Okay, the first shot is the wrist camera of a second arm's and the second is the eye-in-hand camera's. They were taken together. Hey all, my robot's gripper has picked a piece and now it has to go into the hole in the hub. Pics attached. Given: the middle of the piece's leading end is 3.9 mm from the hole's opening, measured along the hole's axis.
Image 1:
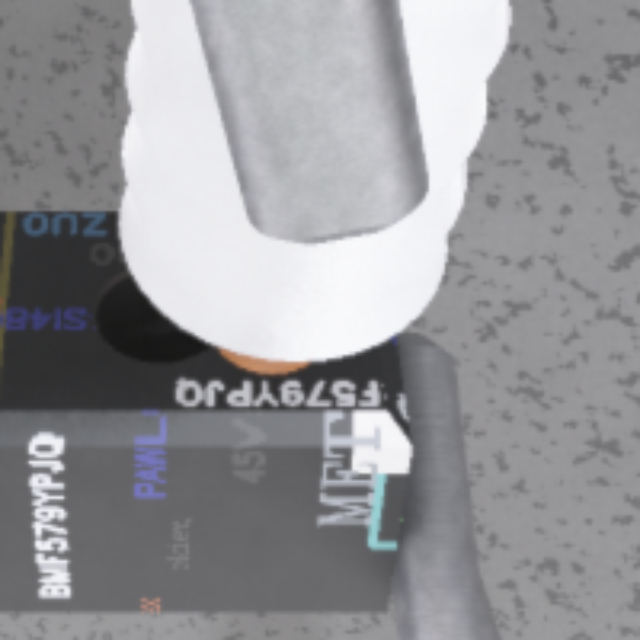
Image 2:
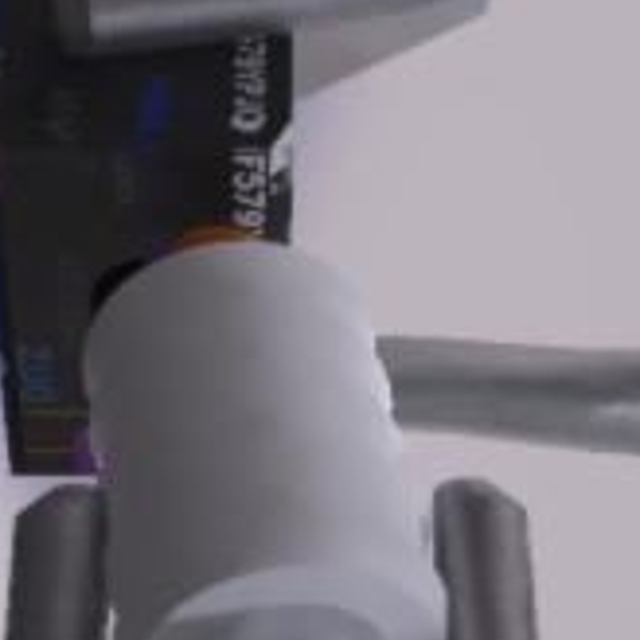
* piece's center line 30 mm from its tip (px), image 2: (271, 586)
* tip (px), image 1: (268, 323)
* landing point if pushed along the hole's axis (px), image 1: (265, 365)
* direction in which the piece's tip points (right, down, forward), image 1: [-0.05, 0.65, 0.76]
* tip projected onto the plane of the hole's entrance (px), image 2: (215, 235)
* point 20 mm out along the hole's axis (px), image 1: (160, 71)
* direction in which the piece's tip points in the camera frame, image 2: [-0.16, -0.62, 0.77]
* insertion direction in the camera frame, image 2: [-0.02, -0.66, 0.75]
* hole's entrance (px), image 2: (149, 307)

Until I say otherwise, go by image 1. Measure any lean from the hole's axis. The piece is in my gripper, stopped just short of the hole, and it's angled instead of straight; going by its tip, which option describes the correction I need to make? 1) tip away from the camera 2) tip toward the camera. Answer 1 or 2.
2

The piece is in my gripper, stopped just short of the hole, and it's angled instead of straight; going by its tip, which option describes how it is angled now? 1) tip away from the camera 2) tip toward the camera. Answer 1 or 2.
1

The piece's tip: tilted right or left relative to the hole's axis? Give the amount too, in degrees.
left, 3 deg
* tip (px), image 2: (213, 270)

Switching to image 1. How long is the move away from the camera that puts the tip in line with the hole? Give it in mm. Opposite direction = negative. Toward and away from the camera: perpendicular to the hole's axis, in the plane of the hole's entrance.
4.5
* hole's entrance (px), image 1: (160, 312)
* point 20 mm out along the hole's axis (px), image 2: (136, 510)
